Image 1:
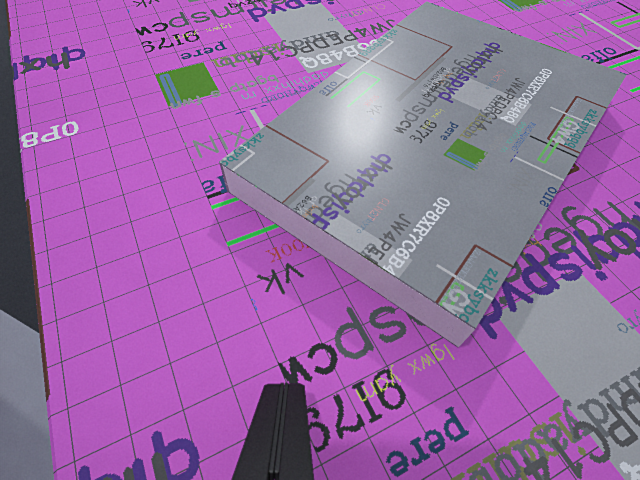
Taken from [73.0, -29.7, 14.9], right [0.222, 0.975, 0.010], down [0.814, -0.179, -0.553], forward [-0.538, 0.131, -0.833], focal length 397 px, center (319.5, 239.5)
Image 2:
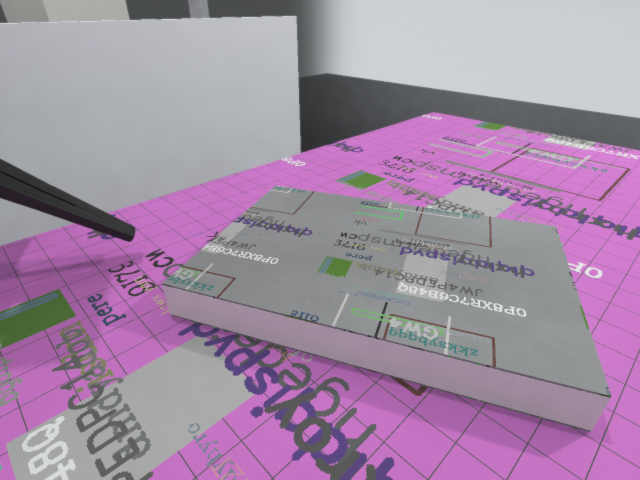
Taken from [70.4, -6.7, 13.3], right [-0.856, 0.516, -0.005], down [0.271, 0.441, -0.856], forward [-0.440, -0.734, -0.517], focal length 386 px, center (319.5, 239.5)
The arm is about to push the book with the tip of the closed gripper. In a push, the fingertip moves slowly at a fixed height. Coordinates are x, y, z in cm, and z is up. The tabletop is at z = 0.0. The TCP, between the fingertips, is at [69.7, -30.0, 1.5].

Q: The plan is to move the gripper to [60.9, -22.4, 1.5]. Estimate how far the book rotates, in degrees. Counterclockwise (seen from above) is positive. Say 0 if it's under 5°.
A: 0
